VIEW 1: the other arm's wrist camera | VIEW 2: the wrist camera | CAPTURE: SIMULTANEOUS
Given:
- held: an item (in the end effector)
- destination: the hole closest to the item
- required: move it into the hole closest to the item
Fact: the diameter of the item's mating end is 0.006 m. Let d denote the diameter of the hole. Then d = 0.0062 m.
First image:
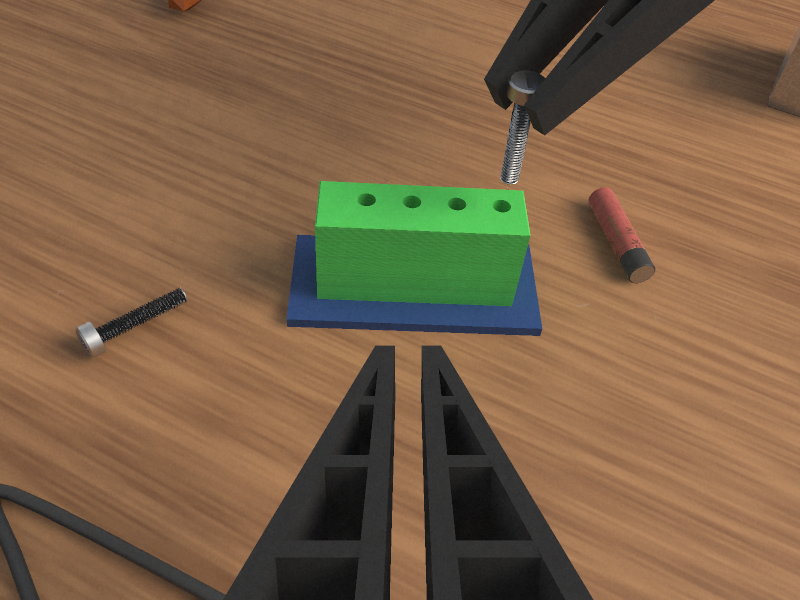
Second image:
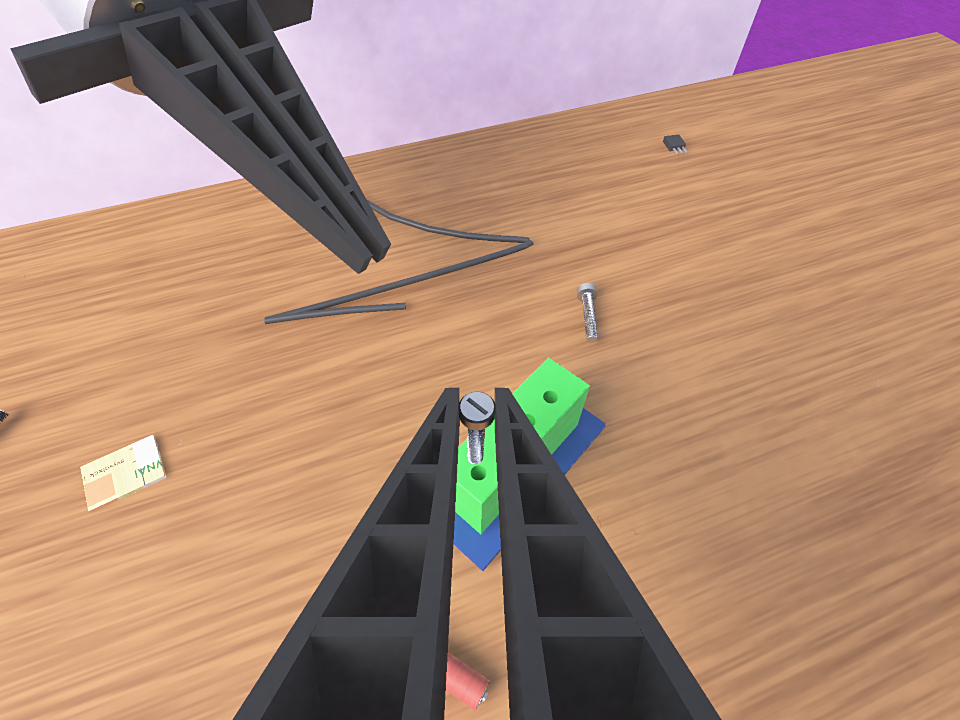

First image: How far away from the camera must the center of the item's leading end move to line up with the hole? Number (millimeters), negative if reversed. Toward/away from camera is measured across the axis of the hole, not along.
1.1
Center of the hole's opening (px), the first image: (501, 206)
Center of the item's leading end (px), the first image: (509, 179)
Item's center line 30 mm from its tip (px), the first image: (525, 98)
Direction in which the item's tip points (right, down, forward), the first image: [-0.06, 0.66, 0.75]
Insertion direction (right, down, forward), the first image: [-0.07, 0.65, 0.75]
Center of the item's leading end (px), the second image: (475, 457)
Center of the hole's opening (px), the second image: (478, 472)
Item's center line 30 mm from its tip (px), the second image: (476, 415)
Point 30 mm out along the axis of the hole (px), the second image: (478, 436)
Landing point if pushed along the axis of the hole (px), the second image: (475, 471)
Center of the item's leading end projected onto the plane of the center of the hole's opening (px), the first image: (502, 208)
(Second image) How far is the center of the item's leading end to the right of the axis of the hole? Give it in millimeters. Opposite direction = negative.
-1.1
